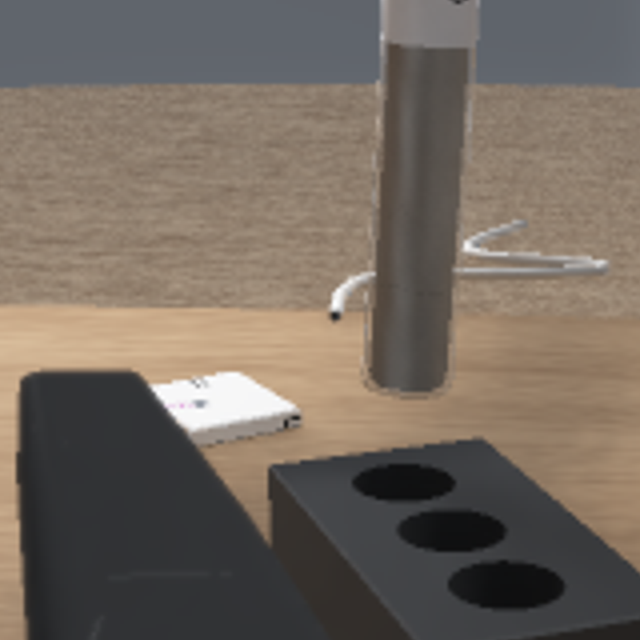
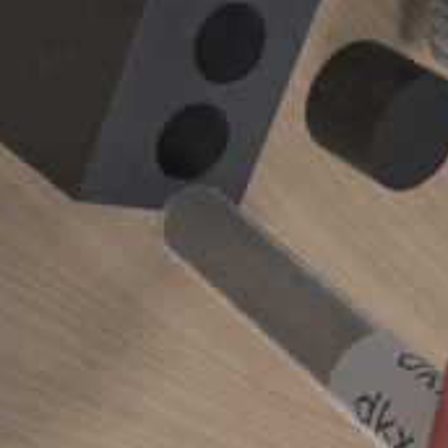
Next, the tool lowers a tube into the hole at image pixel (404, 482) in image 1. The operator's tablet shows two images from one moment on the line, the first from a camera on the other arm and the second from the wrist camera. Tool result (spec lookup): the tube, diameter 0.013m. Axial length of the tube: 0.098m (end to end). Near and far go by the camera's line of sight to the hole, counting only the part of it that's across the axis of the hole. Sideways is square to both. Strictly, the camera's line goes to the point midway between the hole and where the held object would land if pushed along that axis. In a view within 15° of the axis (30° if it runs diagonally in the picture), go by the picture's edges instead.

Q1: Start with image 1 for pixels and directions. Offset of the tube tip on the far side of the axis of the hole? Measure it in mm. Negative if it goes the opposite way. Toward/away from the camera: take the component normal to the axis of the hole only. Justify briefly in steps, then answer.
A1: Image 1: leading end at [406, 387], hole at [404, 482]
Image 2: leading end at [189, 218], hole at [193, 142]
Let g be the gap along the axis, d the offset away from image 1's camera, and s the offset to the right in image 1
s ≈ 0.4 mm
In image 1 it looks 13.4 mm out along the axis: 0.93 g + 0.37 d = 13.4
In image 2 it looks 10.8 mm across the axis (down is positive): 1.0 d - 0.02 s = 10.8
Solving: g = 10.1 mm, d = 10.8 mm
Answer: 10.8
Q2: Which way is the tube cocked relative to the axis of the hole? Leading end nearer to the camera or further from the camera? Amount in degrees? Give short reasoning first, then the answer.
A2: If it were straight, the tube would be seen about 71° from end-on
It's seen about 74° from end-on
Its rear end leans 74 - 71 = 3° further from the camera, so its leading end points nearer to the camera
Answer: 3 degrees nearer
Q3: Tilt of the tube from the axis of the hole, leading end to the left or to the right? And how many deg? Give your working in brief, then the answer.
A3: Leading end at [406, 387]
50 mm back along its center line: [429, 36]
If it were straight, that would be at [402, 37]
The difference has a component of 27.0 px to the right
At about 7.37 px/mm, that's 27.0 / 7.37 = 3.7 mm
Its rear end leans asin(3.7 / 50) = 4° that way, so its leading end points to the left
Answer: 4 degrees left
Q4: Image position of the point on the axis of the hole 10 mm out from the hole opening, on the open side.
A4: [403, 414]
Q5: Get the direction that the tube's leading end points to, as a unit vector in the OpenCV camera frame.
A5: [-0.02, 0.94, 0.34]
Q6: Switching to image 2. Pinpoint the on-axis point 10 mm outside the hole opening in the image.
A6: [229, 166]
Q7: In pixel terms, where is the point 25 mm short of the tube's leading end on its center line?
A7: [273, 290]
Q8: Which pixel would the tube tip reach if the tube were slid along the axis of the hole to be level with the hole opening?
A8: [153, 192]
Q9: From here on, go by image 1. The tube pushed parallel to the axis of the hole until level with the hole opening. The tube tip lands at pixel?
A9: [406, 455]
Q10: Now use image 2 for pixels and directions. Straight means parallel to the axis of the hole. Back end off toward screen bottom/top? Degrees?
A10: Toward screen bottom, 3°
